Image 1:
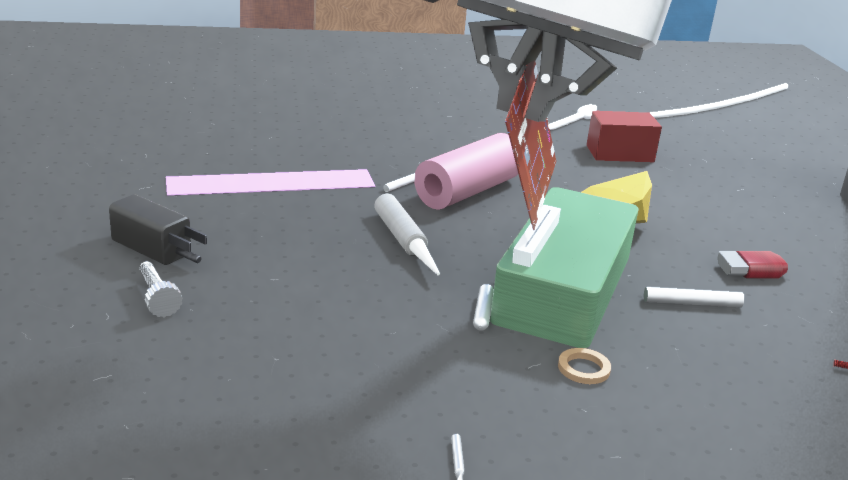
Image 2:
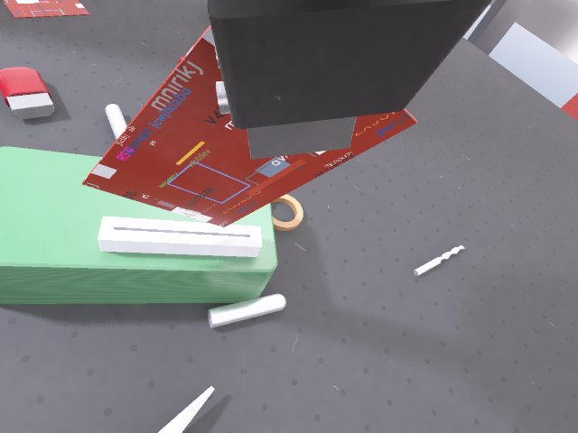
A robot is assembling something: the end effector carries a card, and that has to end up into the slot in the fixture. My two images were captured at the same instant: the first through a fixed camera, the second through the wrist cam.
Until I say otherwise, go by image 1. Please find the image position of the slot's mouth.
(538, 227)
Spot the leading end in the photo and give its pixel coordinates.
(545, 195)
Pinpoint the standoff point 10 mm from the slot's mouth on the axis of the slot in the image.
(540, 212)
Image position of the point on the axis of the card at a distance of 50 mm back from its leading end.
(530, 133)
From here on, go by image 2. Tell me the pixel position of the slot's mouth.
(186, 232)
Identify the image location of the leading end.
(162, 208)
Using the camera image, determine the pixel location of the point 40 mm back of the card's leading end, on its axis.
(227, 159)
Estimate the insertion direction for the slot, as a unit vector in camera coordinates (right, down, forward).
[-0.29, 0.59, 0.75]
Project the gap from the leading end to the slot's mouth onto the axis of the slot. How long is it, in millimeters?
17 mm
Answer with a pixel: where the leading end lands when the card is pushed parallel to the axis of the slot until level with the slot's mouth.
(162, 232)
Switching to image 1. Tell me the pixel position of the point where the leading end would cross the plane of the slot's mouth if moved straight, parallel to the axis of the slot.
(541, 221)
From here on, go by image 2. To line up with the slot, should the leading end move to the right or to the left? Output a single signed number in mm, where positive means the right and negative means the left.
9
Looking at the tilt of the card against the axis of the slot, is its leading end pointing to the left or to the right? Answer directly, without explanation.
Left
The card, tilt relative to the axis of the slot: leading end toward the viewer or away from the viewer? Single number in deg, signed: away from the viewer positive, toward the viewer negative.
11
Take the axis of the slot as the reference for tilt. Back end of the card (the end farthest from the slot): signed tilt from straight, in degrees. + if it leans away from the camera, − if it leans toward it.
-11°
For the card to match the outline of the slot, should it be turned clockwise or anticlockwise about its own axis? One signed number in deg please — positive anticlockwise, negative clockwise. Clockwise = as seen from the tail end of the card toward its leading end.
-1
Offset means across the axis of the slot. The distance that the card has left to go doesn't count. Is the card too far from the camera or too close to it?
Too close to the camera, by 1 mm.
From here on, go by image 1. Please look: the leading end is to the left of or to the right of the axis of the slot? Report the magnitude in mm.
Right, 1 mm
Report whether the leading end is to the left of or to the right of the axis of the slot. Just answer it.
Right
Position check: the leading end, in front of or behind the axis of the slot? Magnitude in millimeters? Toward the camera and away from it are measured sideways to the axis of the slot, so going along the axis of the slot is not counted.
Behind, 9 mm
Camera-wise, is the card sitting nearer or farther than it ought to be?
farther
